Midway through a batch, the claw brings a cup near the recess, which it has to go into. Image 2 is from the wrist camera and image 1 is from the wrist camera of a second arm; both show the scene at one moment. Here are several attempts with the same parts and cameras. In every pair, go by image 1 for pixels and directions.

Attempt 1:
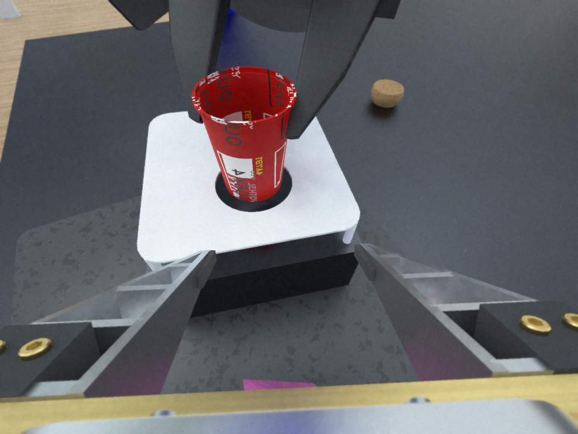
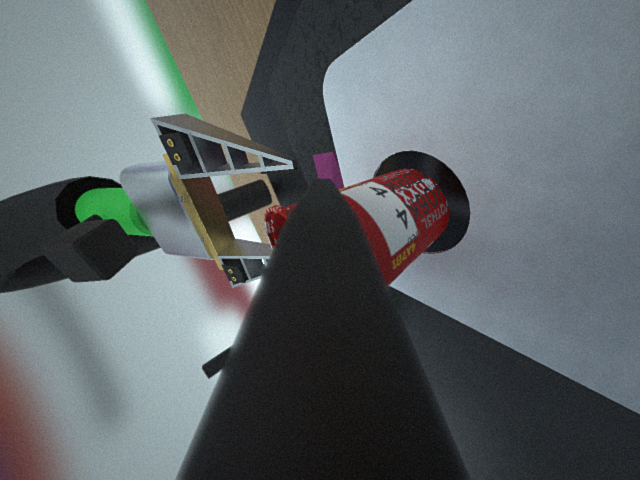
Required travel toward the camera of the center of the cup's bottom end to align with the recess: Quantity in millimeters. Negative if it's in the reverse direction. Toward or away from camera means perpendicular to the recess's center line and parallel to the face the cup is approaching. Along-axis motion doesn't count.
0.0

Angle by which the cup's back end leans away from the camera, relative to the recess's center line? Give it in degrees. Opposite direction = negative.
0

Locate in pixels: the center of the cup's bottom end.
(253, 180)

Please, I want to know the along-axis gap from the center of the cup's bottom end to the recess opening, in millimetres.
0.9

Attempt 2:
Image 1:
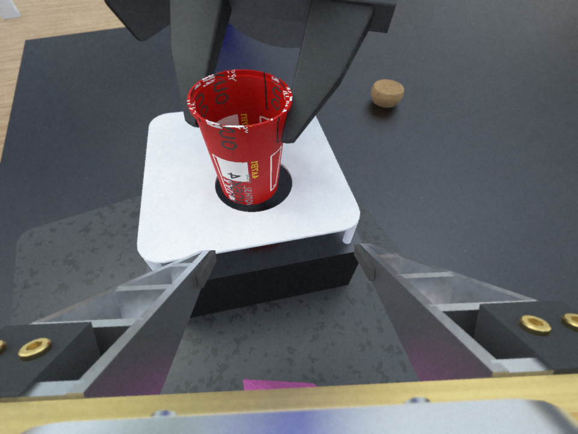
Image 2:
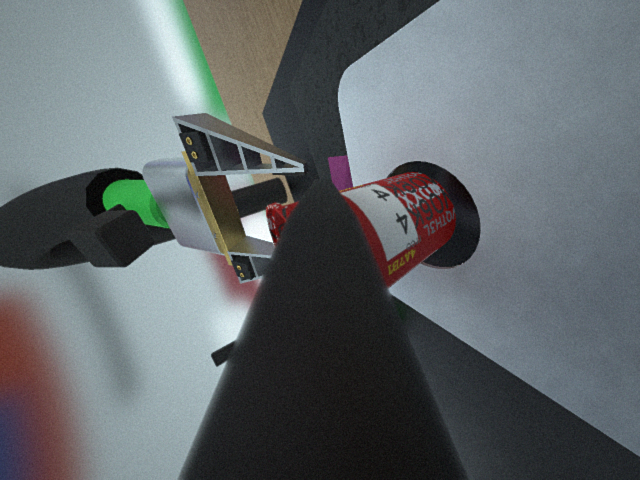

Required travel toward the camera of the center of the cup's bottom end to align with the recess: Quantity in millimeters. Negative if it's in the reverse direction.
-1.4

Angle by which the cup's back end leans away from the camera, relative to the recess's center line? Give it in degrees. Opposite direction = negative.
0

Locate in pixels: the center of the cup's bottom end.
(249, 183)

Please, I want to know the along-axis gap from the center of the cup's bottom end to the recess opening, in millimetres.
0.3

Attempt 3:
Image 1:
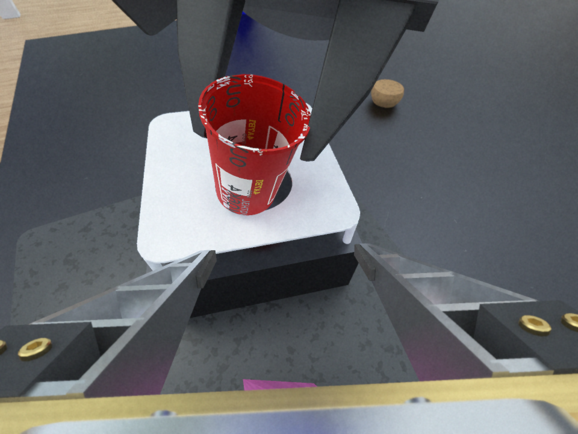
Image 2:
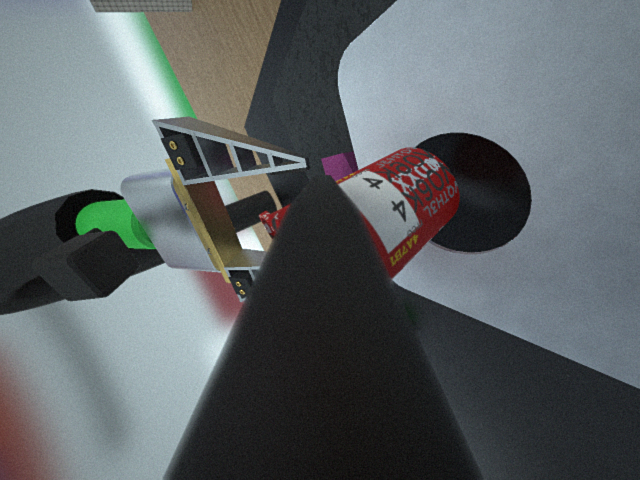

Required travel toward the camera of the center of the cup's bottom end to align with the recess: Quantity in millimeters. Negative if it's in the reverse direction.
-9.6

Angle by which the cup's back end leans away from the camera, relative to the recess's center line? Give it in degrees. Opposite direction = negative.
-7

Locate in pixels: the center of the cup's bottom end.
(245, 190)

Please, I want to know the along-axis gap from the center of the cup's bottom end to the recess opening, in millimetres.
3.4

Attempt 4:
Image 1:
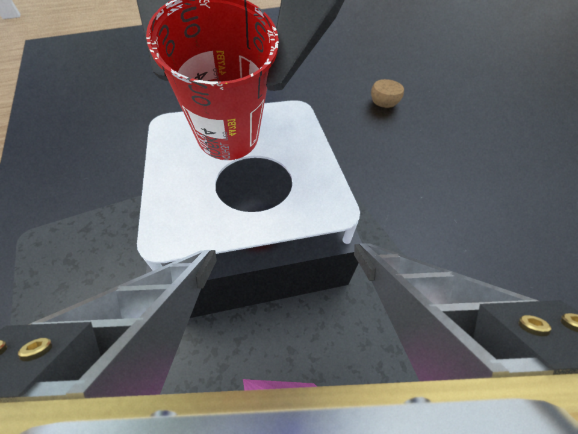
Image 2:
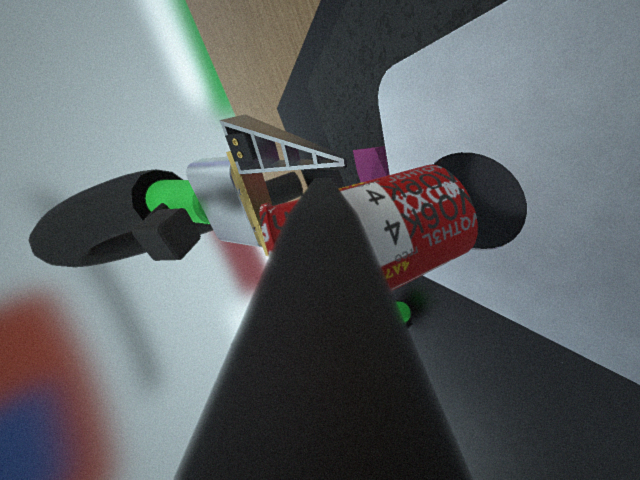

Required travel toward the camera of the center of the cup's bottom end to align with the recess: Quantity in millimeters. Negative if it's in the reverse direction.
9.9

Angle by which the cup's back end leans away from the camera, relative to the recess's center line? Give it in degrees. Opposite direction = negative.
-16

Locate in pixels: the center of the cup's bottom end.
(227, 133)

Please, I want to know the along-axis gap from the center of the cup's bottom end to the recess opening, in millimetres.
28.3

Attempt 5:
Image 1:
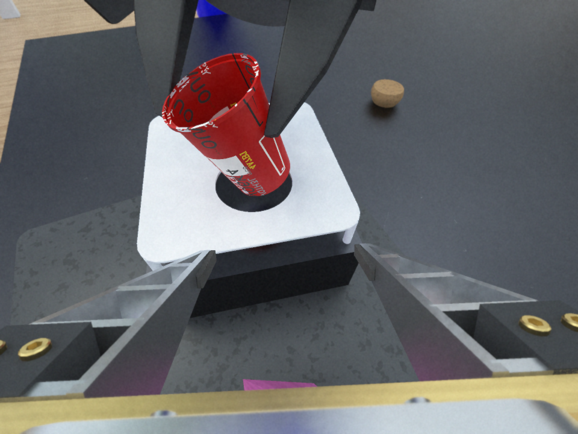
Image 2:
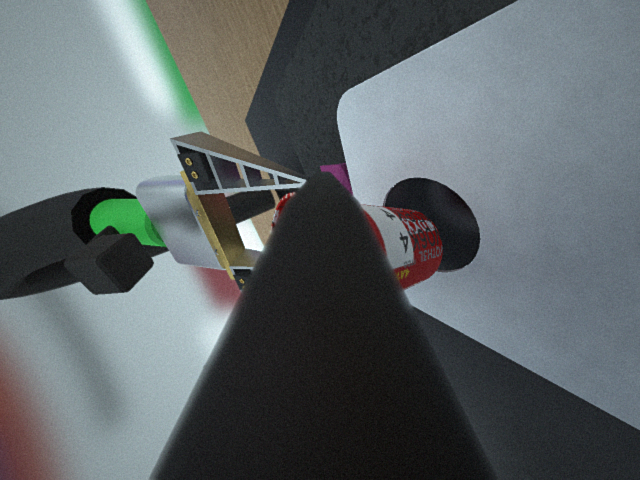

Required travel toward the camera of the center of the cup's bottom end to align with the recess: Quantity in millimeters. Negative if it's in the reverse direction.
-1.8

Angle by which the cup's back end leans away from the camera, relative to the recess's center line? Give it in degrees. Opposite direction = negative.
-3

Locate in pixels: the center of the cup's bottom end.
(263, 172)

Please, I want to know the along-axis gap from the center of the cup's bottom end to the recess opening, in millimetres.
9.2

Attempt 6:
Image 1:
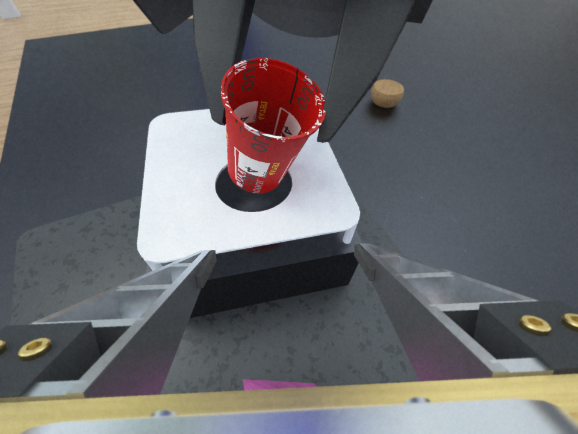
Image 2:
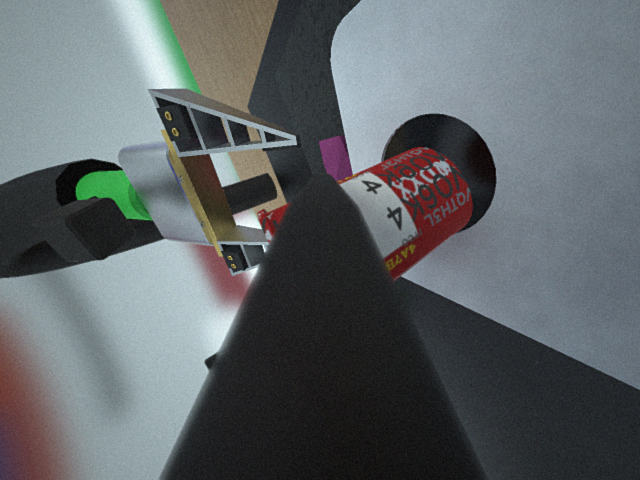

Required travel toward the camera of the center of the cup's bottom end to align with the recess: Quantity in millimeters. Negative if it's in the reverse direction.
5.2

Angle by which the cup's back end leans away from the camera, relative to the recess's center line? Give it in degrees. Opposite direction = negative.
-13

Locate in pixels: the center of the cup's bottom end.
(255, 169)

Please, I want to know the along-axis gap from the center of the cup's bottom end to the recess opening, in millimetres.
5.0
